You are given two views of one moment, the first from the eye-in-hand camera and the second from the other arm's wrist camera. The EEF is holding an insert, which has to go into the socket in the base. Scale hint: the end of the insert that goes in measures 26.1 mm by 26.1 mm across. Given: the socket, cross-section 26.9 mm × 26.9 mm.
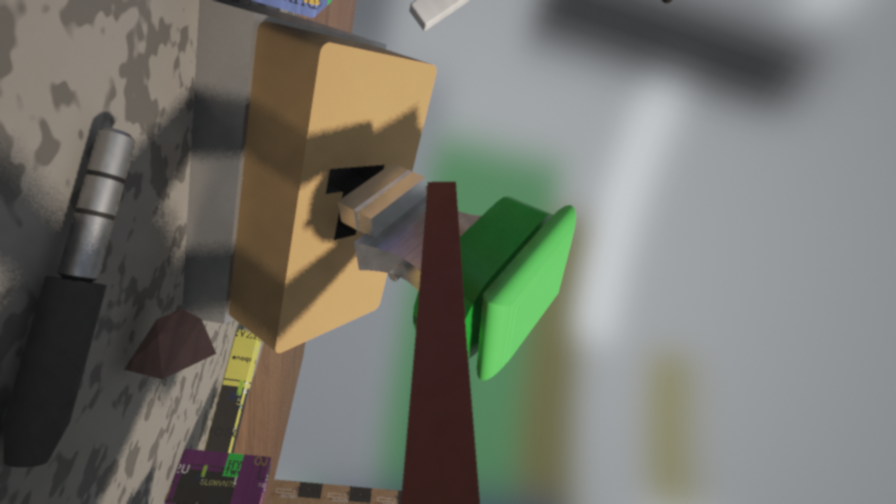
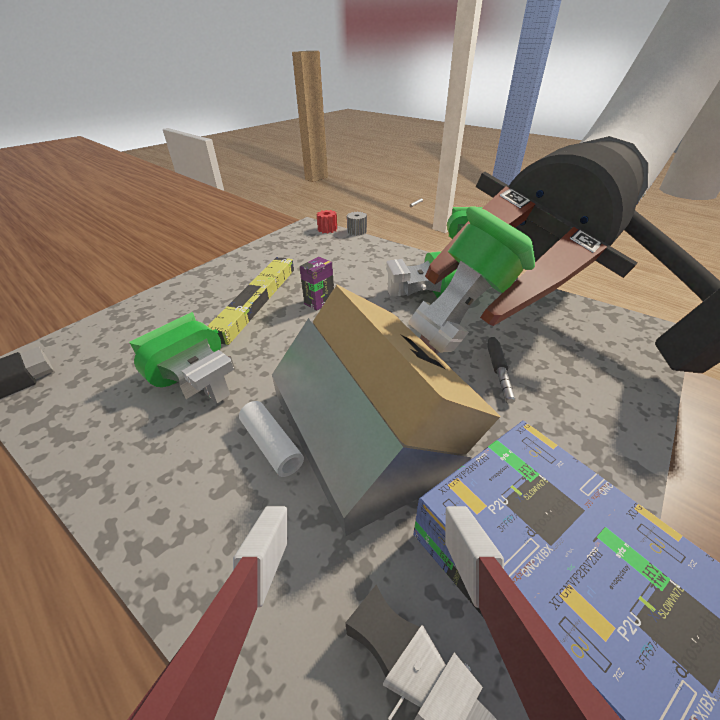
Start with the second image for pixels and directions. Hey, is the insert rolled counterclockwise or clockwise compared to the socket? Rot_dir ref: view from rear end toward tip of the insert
counterclockwise

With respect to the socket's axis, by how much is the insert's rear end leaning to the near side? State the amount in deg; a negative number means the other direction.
1

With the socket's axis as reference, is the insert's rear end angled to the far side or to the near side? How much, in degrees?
near side, 1°
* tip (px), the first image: (369, 212)
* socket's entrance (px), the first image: (351, 203)
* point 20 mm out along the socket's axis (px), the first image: (395, 226)
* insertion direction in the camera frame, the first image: [-0.80, -0.42, 0.42]
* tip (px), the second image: (428, 337)
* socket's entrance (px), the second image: (418, 349)
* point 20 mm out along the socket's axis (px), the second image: (441, 320)
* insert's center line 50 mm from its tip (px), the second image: (488, 259)
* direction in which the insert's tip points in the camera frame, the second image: [-0.56, 0.77, 0.30]
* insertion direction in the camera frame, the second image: [-0.56, 0.78, 0.28]
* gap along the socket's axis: 8.4 mm
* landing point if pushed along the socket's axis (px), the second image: (418, 349)
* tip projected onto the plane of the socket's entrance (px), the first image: (351, 203)
